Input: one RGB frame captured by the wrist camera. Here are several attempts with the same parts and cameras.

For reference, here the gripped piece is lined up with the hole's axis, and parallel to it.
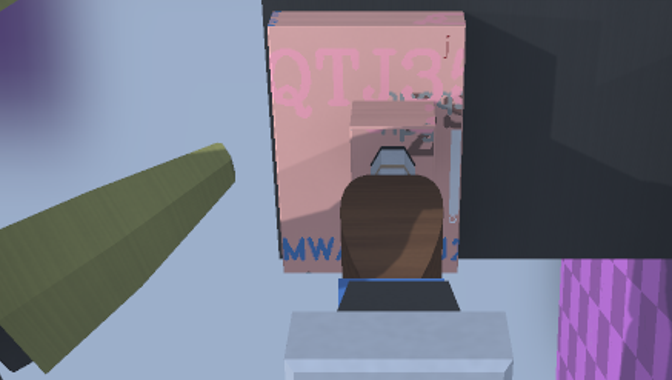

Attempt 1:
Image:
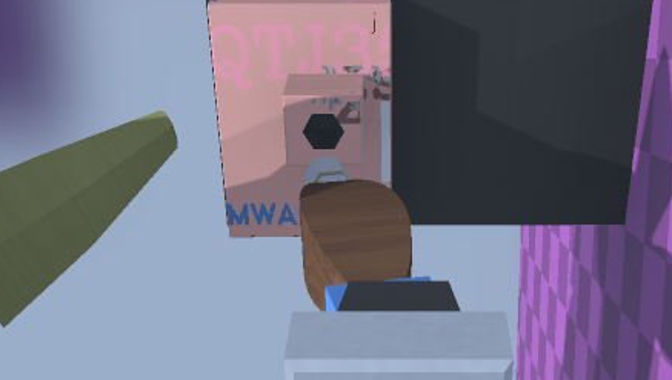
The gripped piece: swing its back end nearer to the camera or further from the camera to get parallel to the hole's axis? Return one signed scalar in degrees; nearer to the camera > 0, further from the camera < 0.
-3
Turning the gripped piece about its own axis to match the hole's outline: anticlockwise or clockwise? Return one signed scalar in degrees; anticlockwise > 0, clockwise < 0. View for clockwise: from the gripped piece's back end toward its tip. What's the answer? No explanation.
0
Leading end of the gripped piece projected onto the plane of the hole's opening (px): (330, 133)
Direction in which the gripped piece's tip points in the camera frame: [-0.21, -0.52, 0.83]

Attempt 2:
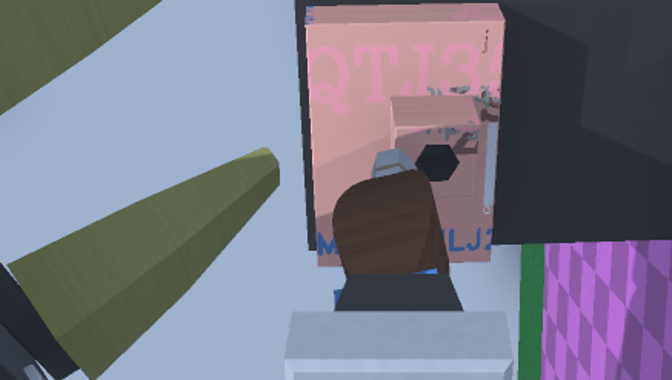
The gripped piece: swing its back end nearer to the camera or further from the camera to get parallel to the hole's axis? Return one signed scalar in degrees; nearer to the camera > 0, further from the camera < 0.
-4
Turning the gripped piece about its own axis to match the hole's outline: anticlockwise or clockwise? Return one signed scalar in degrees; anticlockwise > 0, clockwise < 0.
-14
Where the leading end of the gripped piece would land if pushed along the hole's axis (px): (392, 164)
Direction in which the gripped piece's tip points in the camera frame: [0.00, -0.54, 0.84]

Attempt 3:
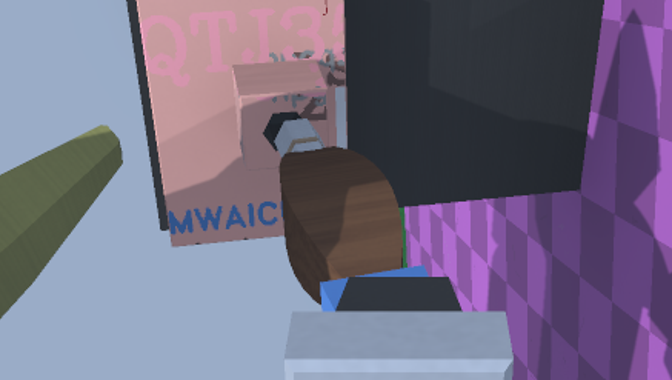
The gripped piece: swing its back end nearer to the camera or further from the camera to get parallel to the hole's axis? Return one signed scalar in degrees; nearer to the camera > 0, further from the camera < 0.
2
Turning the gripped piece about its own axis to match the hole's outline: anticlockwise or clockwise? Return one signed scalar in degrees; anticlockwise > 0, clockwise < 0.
-1
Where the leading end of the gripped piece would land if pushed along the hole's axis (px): (294, 130)
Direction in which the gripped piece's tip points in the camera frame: [-0.29, -0.60, 0.74]

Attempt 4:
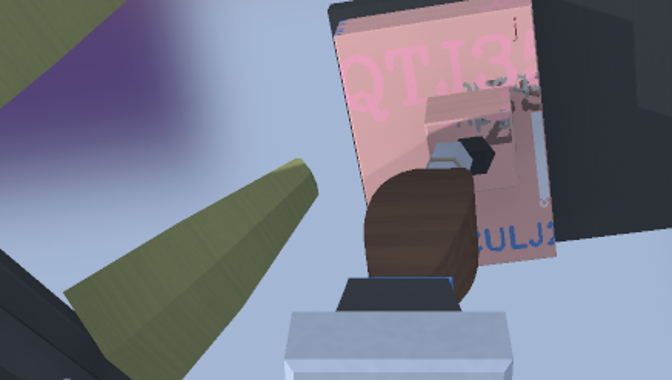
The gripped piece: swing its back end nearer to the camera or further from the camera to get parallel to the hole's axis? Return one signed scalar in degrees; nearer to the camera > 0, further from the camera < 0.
1
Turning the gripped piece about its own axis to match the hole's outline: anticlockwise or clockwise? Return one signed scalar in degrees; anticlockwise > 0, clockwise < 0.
4
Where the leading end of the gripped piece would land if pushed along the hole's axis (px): (450, 158)
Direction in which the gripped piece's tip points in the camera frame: [0.18, -0.56, 0.81]

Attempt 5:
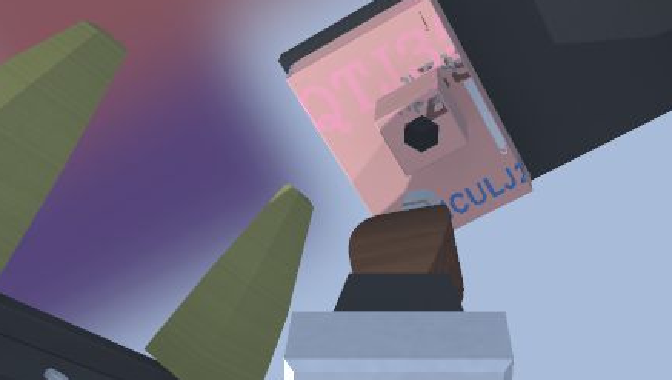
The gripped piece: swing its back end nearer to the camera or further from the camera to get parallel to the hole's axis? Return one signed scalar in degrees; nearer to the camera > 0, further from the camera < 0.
-8
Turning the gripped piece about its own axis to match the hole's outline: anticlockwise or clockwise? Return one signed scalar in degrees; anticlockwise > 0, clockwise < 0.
17
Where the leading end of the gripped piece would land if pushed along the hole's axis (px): (421, 134)
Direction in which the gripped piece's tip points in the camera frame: [0.09, -0.43, 0.90]

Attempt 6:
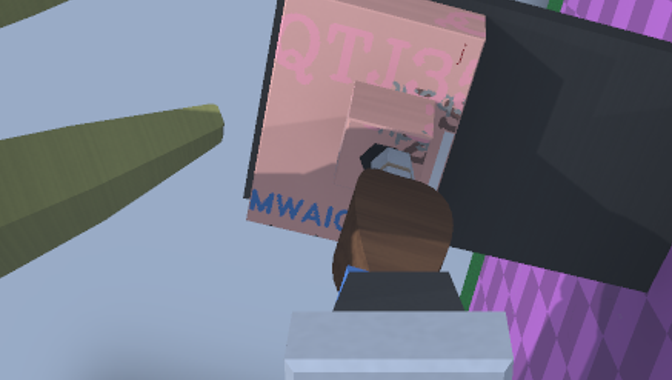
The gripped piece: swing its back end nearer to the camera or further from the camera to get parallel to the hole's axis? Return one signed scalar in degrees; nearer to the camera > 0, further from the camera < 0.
-10
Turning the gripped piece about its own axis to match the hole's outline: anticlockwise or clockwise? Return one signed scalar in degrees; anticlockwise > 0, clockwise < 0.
4
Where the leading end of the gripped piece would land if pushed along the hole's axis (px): (393, 165)
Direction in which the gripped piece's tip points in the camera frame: [0.00, -0.54, 0.84]

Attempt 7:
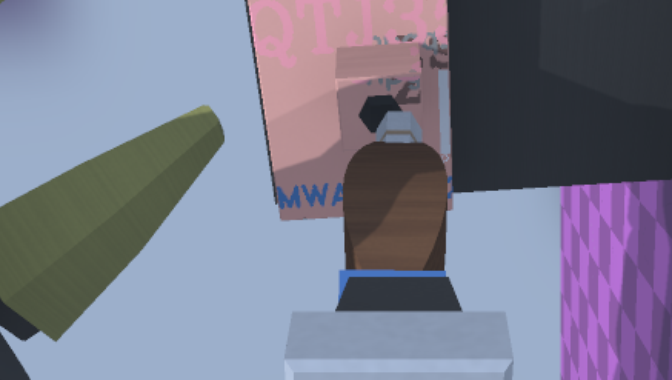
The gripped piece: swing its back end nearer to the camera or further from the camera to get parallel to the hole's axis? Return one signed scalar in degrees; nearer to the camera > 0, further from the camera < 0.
0
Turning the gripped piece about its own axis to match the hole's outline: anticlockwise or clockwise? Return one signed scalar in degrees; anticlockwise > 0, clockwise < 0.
3
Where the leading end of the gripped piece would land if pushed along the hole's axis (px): (398, 113)
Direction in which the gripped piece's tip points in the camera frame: [0.02, -0.63, 0.77]
